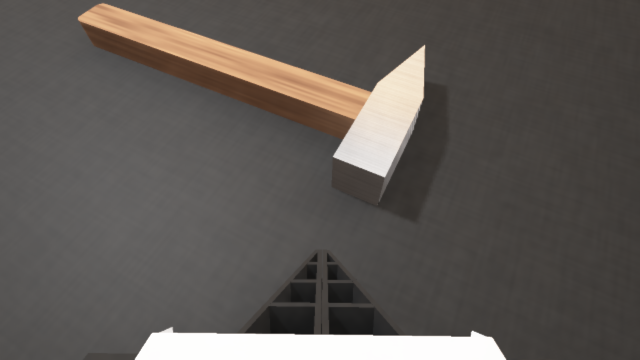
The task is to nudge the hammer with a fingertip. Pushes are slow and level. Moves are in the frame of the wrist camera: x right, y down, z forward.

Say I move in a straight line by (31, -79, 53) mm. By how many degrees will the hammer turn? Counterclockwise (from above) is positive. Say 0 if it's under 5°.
16

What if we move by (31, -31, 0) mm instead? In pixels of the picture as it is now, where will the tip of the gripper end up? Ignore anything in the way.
(394, 187)

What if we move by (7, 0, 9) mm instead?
(336, 257)

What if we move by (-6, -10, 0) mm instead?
(308, 236)
